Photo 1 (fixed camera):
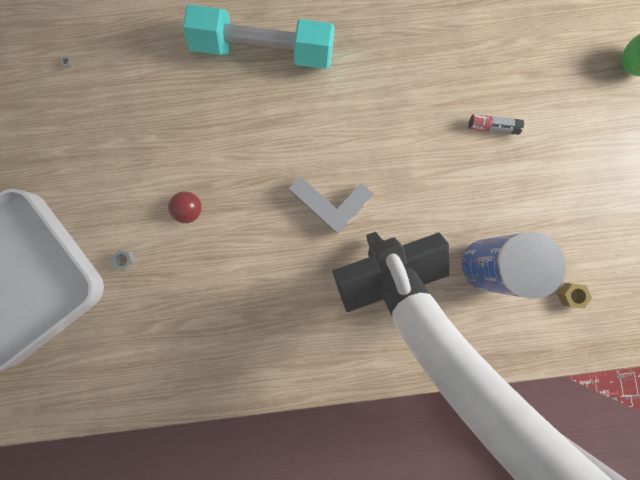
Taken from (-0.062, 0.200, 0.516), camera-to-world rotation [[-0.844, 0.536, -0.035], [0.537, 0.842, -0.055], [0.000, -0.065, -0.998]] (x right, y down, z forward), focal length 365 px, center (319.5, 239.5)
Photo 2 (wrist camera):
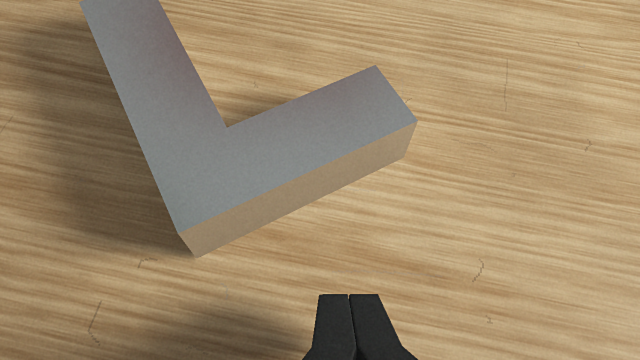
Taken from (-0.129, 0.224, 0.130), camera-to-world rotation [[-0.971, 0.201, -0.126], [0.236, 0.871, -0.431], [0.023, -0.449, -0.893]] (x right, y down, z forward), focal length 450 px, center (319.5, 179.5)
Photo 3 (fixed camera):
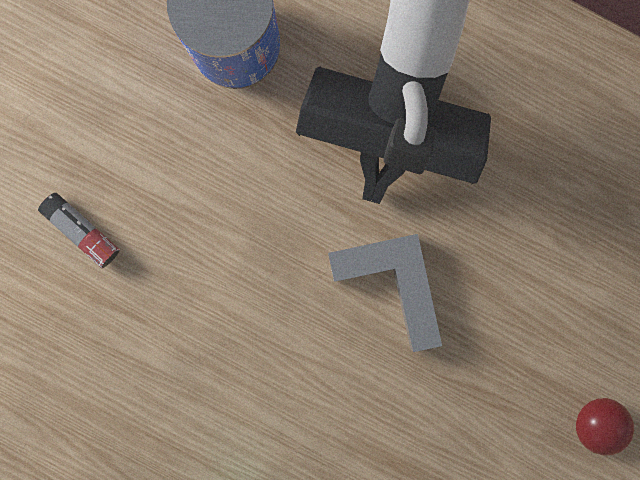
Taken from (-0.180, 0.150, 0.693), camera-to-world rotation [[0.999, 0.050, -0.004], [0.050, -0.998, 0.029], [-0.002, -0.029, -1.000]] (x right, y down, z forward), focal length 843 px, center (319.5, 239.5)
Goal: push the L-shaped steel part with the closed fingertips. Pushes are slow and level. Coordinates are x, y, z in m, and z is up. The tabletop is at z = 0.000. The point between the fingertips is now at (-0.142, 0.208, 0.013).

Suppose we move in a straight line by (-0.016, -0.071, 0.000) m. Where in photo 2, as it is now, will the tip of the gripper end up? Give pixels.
(339, 88)

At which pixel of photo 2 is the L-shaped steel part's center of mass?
(222, 120)

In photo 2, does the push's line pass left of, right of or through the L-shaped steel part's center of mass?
Right of it

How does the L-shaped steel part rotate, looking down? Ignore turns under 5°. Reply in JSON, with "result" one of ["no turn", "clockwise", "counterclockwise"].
{"result": "counterclockwise"}

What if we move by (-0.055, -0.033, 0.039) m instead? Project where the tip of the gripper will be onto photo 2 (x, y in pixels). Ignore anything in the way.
(562, 79)

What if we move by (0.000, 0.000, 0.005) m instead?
(349, 317)
